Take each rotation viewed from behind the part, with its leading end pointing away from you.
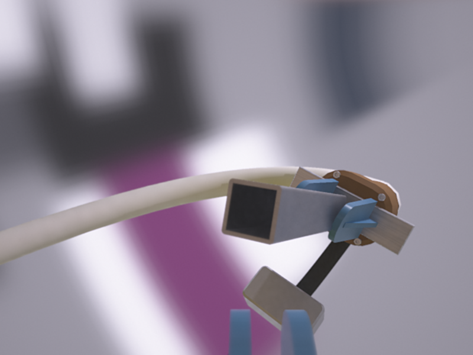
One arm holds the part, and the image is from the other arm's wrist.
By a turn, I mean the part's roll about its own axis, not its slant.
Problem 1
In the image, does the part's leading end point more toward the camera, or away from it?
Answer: toward

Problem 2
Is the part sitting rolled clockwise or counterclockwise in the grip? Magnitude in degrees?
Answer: clockwise, 19°
